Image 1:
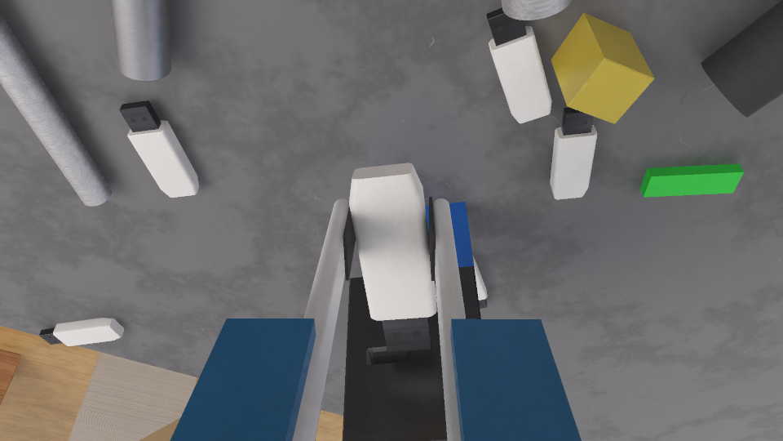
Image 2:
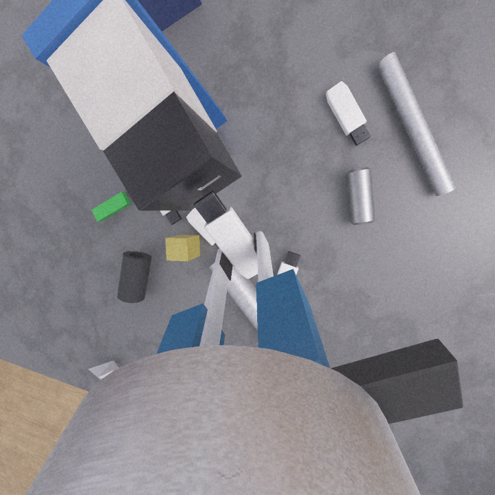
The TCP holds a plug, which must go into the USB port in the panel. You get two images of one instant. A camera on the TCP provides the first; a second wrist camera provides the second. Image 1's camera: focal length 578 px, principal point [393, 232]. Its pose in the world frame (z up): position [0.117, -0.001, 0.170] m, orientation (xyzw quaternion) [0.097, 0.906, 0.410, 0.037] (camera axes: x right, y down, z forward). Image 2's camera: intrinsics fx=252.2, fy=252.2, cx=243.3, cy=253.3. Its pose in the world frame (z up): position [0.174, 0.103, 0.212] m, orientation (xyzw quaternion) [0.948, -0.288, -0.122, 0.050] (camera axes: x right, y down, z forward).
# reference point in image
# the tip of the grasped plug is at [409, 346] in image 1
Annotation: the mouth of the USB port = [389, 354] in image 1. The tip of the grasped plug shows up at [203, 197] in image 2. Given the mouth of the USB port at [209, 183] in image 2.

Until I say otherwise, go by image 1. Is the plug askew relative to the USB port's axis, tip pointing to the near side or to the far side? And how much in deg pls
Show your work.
Tip at [409, 346]
50 mm back along its center line: [383, 174]
If it were straight, that would be at [380, 222]
The difference has a component of 56.4 px to the far side
At about 3.23 px/mm, that's 56.4 / 3.23 = 17.5 mm
Its tail end leans asin(17.5 / 50) = 20° that way, so its tip points to the near side
Final answer: 20 deg to the near side
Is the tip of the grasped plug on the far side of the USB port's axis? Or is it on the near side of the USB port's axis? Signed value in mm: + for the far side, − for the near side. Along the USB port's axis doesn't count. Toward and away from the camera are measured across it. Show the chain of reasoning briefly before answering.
Image 1: tip at [409, 346], USB port at [389, 354]
Image 2: tip at [203, 197], USB port at [209, 183]
Let g be the gap along the axis, d the offset away from image 1's camera, and s the offset to the right in image 1
s ≈ 6.1 mm
In image 1 it looks 0.5 mm out along the axis: 0.51 g + 0.86 d - 0.03 s = 0.5
In image 2 it looks 4.4 mm out along the axis: 0.97 g + 0.23 d + 0.11 s = 4.4
Solving: g = 4.3 mm, d = -1.7 mm
Final answer: -1.7
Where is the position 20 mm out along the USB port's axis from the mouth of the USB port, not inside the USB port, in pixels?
[377, 315]
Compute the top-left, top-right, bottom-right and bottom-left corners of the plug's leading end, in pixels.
[388, 342], [432, 339], [431, 350], [387, 352]
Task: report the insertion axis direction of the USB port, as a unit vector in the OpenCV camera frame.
[0.14, 0.65, 0.74]
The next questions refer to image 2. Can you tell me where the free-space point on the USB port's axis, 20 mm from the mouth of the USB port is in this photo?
[229, 218]
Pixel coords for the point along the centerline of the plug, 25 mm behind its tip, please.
[231, 236]
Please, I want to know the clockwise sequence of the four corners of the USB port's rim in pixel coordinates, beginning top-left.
[197, 189], [218, 175], [221, 176], [200, 190]
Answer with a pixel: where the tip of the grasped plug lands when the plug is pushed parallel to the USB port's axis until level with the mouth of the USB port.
[198, 189]
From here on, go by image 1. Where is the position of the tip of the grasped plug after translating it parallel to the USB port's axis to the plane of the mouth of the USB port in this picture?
[411, 353]
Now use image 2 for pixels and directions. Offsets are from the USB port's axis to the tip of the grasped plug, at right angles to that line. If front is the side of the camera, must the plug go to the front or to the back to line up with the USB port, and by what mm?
To the front, 1.3 mm.
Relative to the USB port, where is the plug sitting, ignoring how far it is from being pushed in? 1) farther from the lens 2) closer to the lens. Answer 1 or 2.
1
